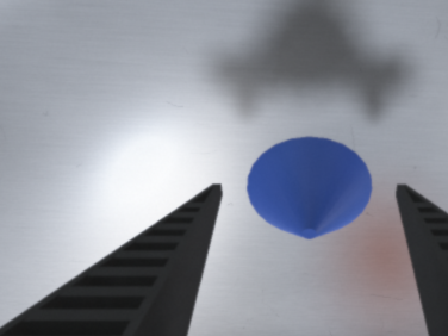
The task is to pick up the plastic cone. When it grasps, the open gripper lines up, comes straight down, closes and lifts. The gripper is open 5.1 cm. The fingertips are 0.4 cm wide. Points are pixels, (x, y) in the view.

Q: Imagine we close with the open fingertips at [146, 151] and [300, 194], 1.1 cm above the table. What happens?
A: A finger hits the plastic cone on the way in.
